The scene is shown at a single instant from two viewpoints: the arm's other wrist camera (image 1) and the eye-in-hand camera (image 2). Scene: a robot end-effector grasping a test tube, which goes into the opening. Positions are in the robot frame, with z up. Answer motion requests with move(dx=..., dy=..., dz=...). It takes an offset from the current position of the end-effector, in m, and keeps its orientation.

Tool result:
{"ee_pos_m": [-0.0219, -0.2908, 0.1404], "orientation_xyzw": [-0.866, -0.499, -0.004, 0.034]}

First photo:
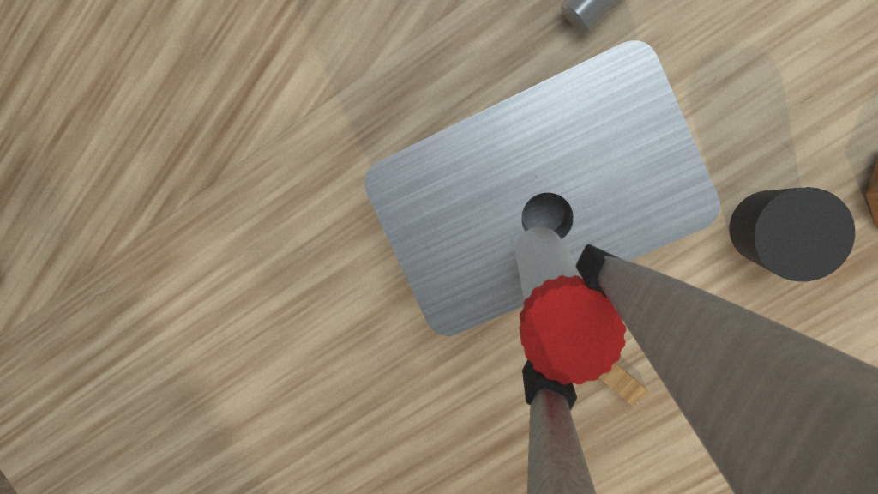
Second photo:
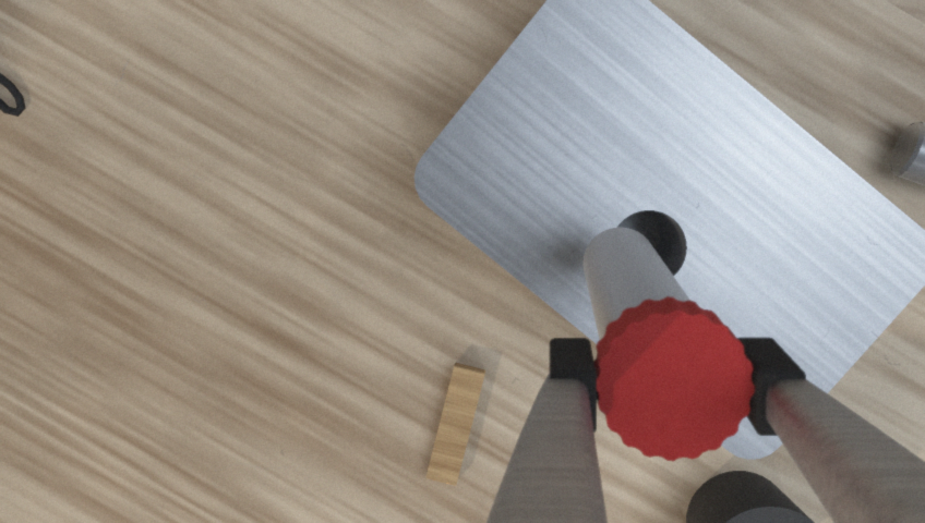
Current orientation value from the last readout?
[-0.866, -0.499, -0.004, 0.034]
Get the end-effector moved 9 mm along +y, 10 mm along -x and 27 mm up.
move(dx=-0.0100, dy=0.0090, dz=0.0270)
